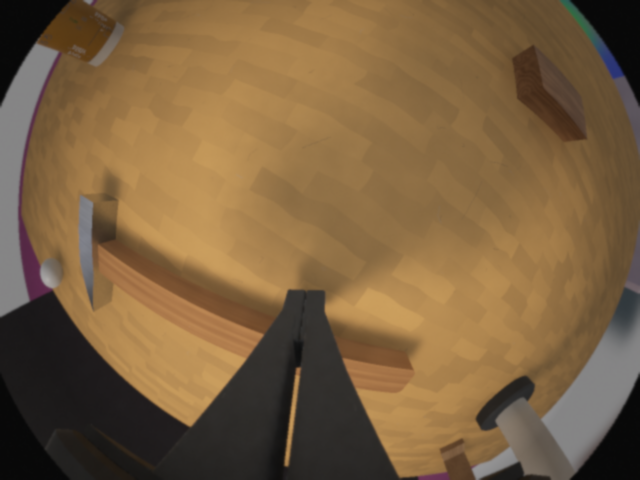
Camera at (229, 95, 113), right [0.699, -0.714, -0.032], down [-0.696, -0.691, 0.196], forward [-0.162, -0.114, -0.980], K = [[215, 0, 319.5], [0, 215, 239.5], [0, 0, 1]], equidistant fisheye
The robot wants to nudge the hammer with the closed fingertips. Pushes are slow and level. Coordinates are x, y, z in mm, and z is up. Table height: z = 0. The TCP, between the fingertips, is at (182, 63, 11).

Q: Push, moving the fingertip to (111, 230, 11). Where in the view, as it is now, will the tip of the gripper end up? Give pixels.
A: (98, 200)

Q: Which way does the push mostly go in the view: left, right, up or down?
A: left

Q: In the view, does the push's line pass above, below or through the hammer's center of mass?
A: Above it

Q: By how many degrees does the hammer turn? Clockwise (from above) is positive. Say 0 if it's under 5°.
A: -27
